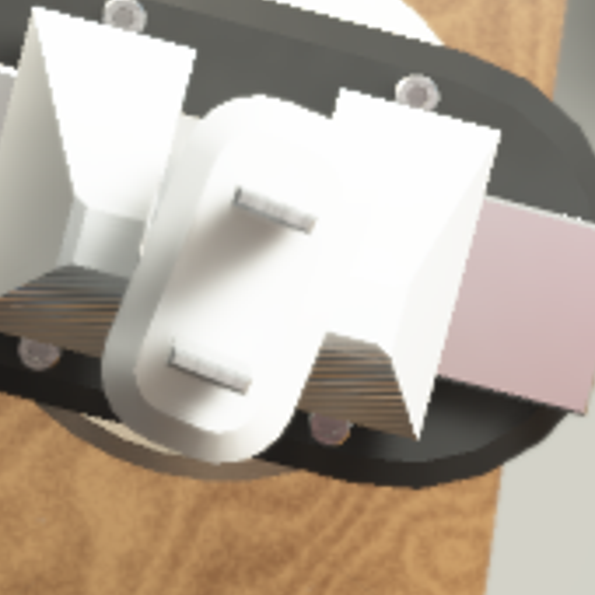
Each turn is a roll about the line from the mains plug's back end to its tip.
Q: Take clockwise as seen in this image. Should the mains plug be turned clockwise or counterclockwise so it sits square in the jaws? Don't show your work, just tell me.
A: counterclockwise
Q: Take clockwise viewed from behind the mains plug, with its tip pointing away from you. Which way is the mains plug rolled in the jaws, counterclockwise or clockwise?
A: counterclockwise
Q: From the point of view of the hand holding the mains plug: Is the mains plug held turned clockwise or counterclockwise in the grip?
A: counterclockwise
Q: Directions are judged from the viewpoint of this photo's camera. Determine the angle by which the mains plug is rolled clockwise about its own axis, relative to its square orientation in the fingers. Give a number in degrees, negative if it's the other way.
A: 7
